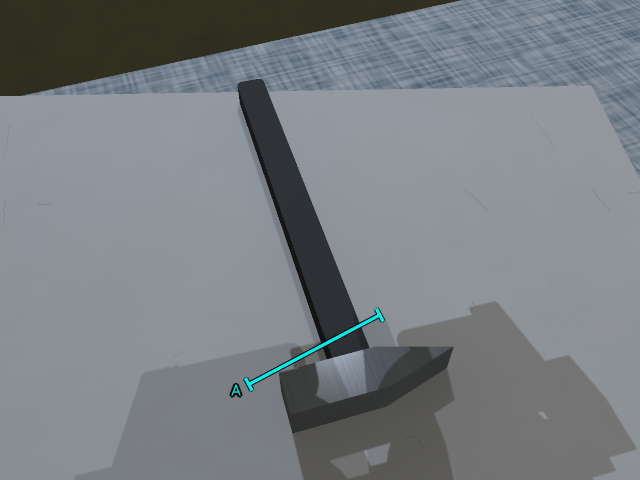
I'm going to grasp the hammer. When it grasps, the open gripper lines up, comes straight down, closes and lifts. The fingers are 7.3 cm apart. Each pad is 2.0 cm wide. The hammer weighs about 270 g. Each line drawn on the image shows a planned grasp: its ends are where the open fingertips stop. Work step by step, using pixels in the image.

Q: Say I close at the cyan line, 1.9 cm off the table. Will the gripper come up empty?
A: Open fingertips: (248, 384) and (379, 314)
Way in: clear.
The fingers overlap it by 0.3 cm from their tips.
They only catch its edge, so the first finger pushes it aside.
Answer: Yes.
